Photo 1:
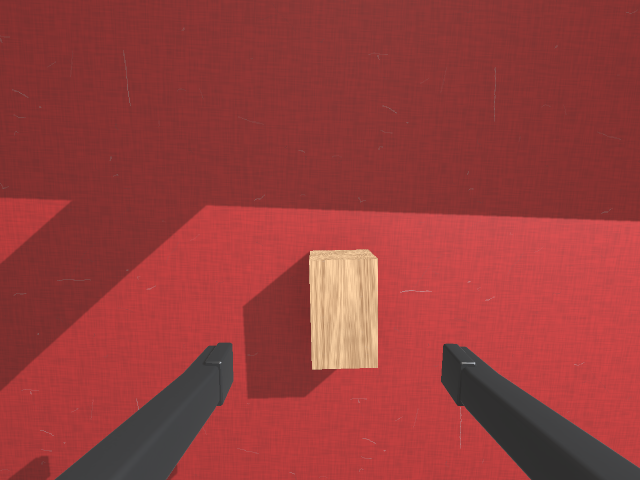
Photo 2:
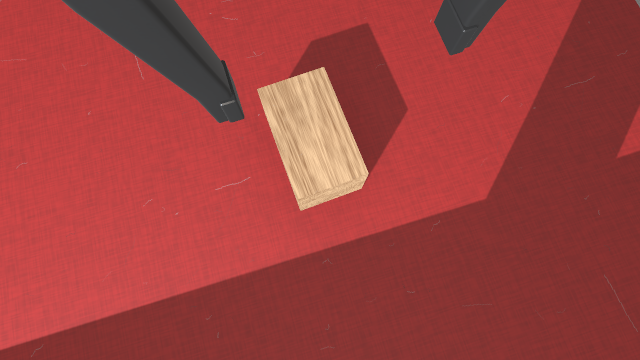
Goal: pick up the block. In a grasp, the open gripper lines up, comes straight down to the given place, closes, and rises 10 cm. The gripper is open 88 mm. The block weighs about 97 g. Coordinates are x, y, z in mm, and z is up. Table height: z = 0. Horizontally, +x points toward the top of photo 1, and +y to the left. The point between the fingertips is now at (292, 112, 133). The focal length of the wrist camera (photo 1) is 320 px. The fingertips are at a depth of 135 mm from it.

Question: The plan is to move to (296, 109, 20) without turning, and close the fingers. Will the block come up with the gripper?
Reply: Yes

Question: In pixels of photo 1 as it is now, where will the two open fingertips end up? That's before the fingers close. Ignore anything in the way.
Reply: (273, 282) and (388, 283)

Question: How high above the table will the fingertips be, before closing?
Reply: 20 mm
